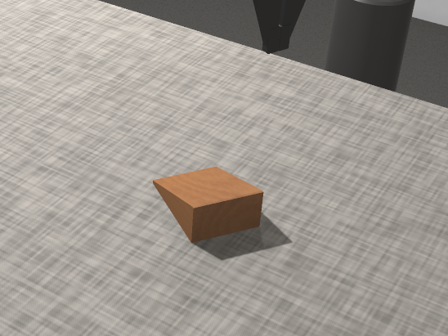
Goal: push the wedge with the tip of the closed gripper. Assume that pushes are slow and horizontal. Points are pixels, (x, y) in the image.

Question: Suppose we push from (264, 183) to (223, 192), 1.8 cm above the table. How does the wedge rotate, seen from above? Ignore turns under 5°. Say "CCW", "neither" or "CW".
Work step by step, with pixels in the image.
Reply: In the image, it goes mostly left.
The center of mass is at (211, 200). Projected to the push's height, it's at (211, 194).
The push's line passes through the center of mass.
Pushing left, through the center of mass, slides it with almost no turn.
Answer: neither
